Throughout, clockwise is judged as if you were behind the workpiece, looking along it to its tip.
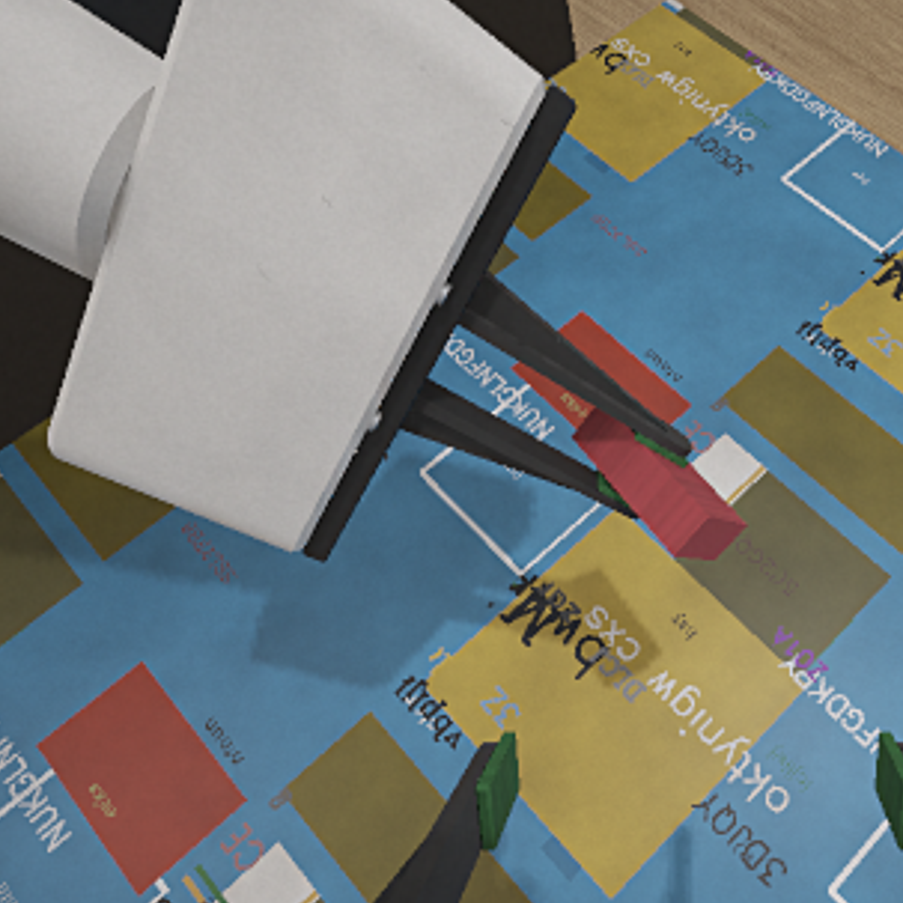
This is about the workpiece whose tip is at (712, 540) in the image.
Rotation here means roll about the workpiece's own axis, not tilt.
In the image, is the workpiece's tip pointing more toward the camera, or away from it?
toward
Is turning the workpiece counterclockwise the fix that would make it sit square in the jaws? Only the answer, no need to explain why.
no
